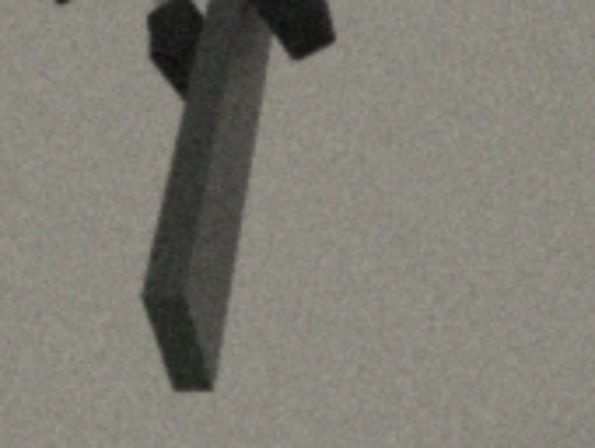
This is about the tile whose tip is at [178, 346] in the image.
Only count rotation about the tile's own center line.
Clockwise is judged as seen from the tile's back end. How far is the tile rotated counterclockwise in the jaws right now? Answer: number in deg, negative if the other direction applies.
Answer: 20
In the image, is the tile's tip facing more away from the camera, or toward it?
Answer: toward
